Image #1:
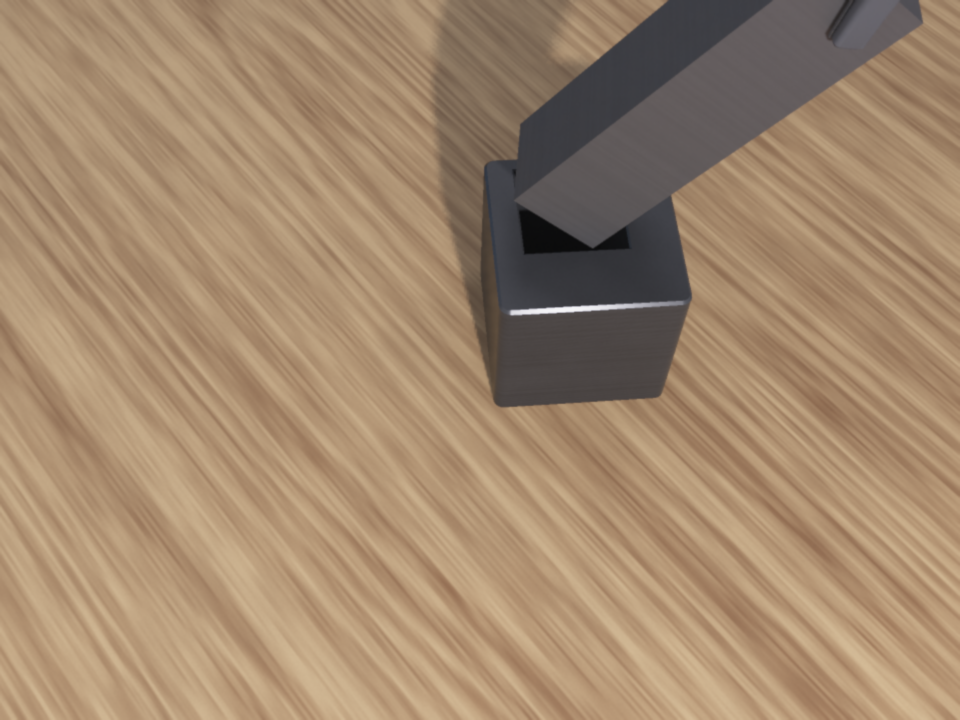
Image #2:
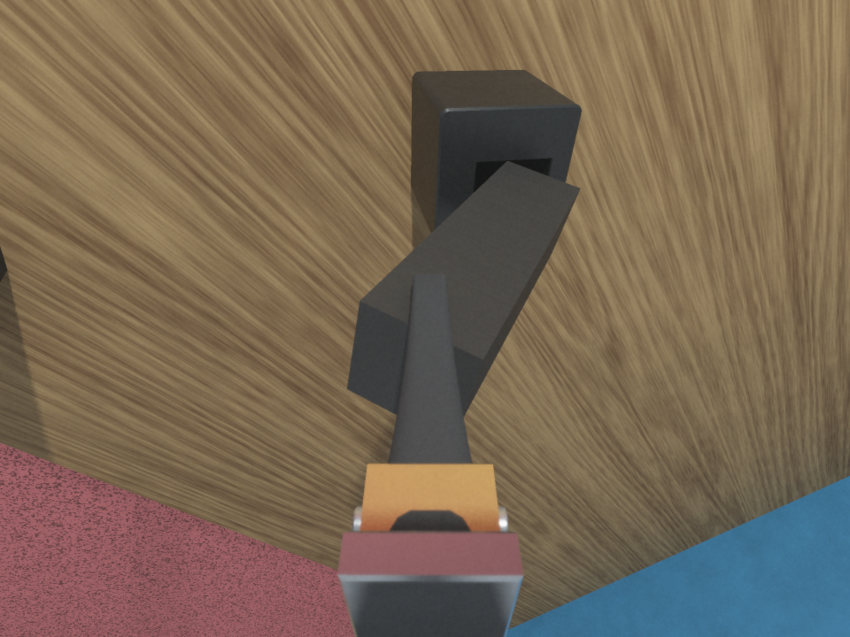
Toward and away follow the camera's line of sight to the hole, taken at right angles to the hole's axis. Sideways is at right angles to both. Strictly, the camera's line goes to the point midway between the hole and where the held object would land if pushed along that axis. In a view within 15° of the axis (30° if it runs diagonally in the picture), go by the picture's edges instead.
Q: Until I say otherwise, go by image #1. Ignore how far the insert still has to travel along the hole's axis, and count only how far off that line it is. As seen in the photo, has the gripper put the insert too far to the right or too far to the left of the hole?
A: It has put it too far to the left.

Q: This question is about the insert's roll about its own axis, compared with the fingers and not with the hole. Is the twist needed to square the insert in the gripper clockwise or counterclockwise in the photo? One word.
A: counterclockwise

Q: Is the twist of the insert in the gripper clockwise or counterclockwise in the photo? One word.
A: clockwise

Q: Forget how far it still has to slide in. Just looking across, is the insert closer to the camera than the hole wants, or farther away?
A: closer

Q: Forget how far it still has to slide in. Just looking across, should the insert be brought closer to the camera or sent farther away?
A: farther away

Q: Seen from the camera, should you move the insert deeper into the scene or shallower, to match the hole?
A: Deeper

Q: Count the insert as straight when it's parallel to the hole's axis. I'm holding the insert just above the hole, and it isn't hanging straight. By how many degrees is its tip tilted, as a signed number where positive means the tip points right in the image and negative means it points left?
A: -36.6°

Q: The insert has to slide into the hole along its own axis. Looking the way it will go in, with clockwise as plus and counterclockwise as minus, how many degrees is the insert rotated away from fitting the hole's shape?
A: +10.4°
